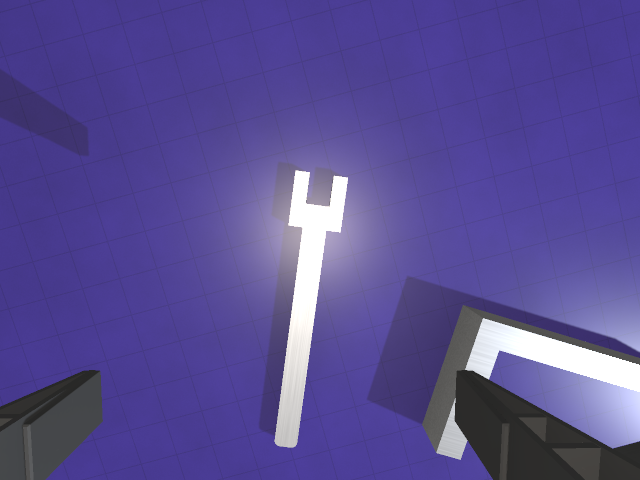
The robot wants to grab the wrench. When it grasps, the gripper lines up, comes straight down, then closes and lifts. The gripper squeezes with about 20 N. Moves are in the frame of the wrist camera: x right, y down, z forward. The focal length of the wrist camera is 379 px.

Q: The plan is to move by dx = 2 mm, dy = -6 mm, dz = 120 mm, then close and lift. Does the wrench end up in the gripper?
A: No.

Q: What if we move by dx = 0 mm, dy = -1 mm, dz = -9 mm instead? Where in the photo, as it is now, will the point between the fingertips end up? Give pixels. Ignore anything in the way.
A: (276, 405)

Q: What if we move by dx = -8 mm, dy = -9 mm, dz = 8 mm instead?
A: (258, 358)
